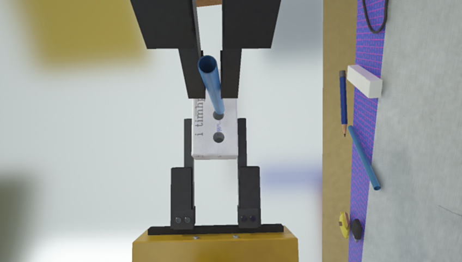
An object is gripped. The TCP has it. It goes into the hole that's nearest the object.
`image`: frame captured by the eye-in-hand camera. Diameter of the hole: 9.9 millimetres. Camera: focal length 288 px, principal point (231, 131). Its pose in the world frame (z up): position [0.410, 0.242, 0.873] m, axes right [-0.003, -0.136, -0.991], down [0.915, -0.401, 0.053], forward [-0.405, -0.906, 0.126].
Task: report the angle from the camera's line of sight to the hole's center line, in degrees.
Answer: 15.1

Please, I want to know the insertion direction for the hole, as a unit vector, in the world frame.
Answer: [-0.21, -0.96, 0.16]

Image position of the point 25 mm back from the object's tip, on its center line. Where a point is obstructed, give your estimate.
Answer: (218, 104)

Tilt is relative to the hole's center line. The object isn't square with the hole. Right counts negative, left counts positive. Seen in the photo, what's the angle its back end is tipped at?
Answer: 2.1°

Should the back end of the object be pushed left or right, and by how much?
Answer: Right, 2.1°

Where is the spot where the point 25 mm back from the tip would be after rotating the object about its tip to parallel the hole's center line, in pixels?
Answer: (219, 100)

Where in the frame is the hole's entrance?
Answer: (218, 114)

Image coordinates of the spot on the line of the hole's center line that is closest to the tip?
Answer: (218, 111)

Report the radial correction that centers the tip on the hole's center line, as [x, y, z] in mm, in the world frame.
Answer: [1.5, -0.1, 1.3]

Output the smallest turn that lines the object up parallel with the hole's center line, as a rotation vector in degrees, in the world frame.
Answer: [-2, 2, 7]

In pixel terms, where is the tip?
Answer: (219, 109)

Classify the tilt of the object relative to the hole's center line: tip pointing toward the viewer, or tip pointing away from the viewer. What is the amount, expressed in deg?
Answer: 7.4° away

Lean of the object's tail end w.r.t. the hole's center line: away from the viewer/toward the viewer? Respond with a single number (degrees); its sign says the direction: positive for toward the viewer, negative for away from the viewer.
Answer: 7.4

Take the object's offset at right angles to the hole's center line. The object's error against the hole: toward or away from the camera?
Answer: Away

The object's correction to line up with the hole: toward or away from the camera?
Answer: Toward

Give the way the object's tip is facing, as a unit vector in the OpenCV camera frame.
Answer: [0.00, 0.08, 1.00]

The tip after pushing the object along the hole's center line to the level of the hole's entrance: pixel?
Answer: (219, 113)
